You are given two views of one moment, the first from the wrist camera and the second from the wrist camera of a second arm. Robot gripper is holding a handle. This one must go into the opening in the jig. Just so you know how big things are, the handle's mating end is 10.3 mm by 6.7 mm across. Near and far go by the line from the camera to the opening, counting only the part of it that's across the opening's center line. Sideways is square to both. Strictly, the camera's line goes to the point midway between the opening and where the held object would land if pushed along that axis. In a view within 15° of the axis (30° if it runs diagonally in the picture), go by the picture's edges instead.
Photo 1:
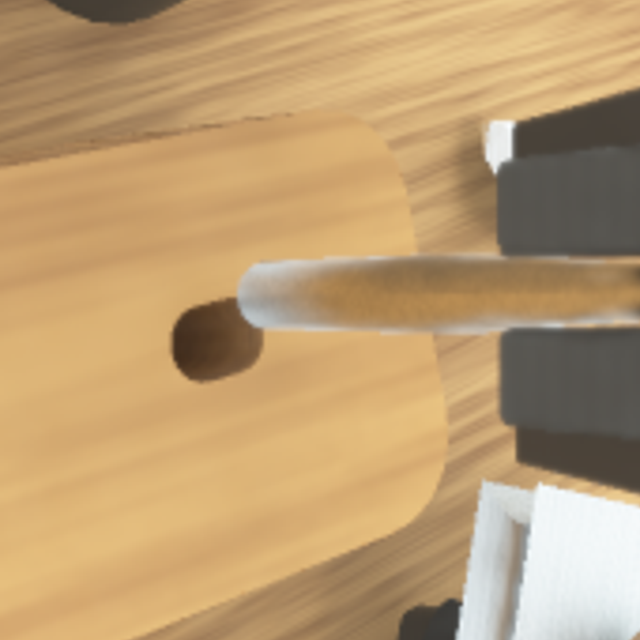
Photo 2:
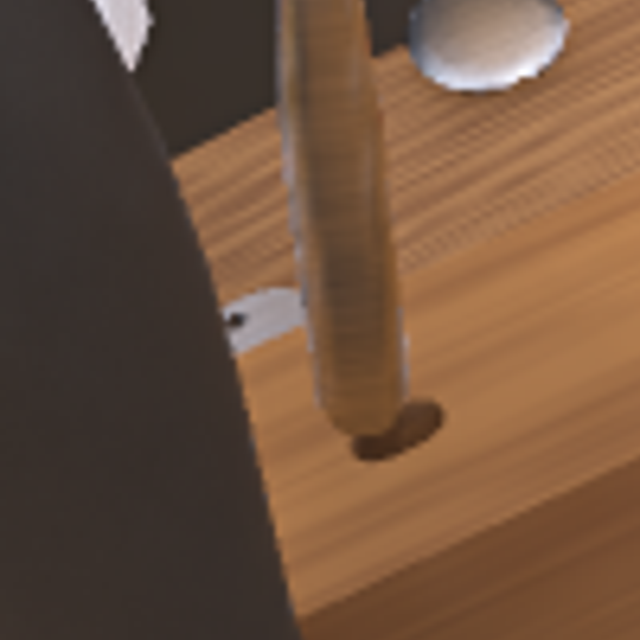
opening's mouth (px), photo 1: (218, 339)
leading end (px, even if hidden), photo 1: (268, 295)
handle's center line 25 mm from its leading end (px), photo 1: (387, 294)
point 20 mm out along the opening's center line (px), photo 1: (343, 339)
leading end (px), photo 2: (366, 423)
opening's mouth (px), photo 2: (397, 430)
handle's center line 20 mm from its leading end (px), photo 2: (347, 270)
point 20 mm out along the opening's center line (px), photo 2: (341, 291)
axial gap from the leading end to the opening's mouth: 6 mm
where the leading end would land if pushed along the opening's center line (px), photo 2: (382, 461)
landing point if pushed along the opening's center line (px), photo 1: (234, 296)

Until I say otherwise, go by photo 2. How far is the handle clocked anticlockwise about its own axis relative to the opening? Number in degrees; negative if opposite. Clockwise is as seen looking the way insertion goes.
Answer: -12

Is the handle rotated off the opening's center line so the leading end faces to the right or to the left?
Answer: left

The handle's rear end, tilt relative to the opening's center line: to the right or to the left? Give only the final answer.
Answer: right

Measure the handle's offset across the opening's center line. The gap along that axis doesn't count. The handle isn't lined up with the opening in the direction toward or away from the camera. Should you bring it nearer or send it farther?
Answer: Farther

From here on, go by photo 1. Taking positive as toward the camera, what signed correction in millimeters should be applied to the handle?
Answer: +2 mm
